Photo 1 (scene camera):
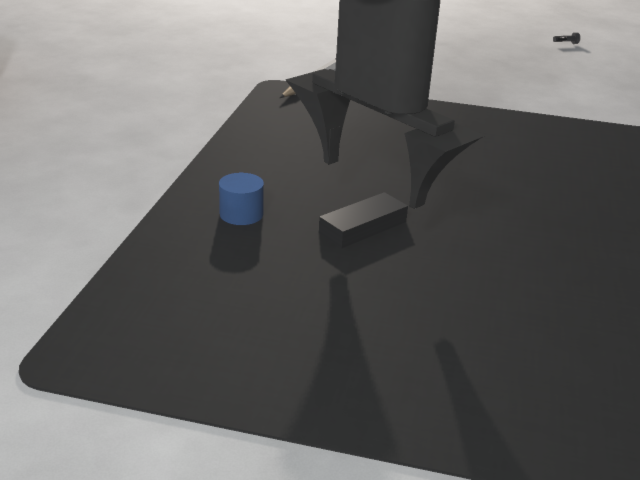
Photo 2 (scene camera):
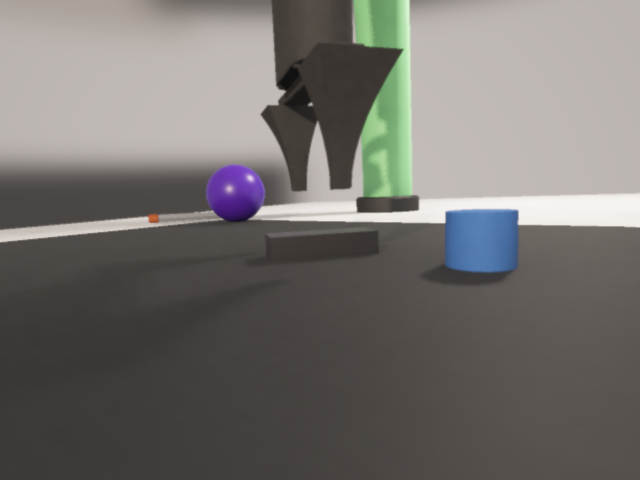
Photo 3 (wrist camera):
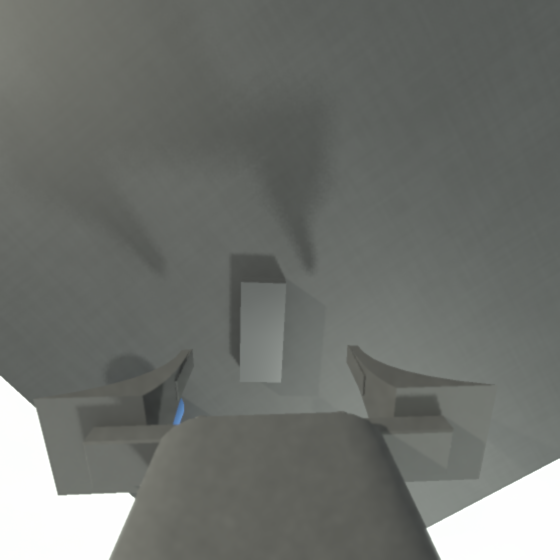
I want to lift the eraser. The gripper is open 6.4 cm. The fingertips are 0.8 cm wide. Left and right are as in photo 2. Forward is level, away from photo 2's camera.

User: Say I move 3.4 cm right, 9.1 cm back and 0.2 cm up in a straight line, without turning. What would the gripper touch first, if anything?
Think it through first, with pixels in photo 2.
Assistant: Path of the gripper's tip: (316, 190) to (444, 175)
Height above the table: 3.1 cm to 3.4 cm
Nothing is in the way.
Answer: Nothing
